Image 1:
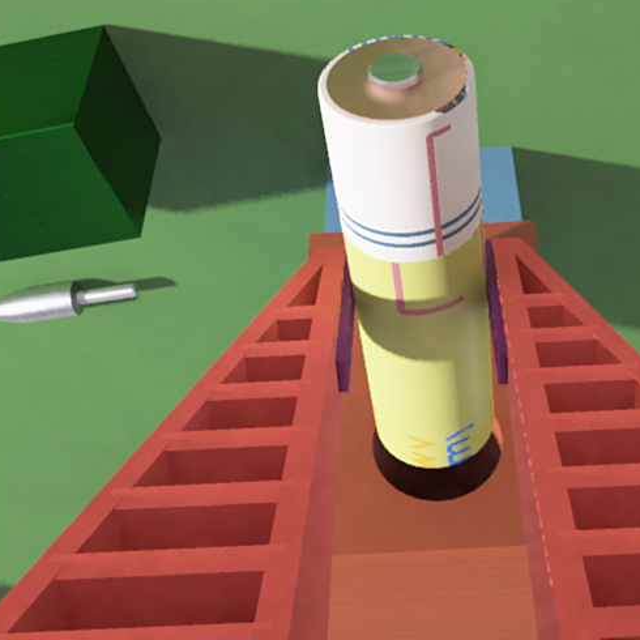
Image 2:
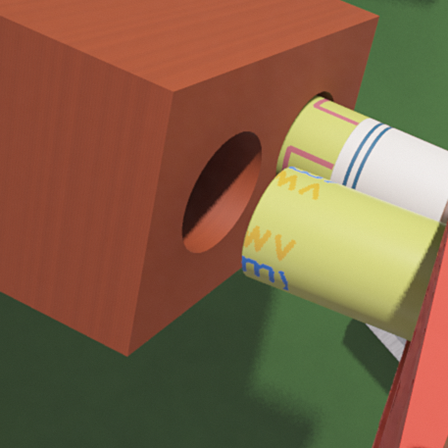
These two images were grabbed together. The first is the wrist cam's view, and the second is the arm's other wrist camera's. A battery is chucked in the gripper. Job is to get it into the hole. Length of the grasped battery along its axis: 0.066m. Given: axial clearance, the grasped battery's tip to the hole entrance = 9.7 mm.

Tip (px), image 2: (270, 220)
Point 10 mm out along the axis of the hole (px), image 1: (434, 406)
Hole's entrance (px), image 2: (224, 192)
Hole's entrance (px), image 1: (437, 441)
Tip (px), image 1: (435, 418)
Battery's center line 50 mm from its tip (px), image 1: (407, 174)
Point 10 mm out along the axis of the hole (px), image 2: (278, 216)
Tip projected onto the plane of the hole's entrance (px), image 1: (437, 451)
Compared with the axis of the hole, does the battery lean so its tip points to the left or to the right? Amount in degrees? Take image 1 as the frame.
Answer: Right, 1.6°
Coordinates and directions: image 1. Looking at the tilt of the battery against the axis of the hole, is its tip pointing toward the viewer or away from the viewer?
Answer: Toward
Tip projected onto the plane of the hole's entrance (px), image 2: (217, 196)
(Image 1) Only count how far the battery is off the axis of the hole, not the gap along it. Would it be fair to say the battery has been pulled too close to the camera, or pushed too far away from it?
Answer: pulled
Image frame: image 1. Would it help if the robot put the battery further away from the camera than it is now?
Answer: Yes
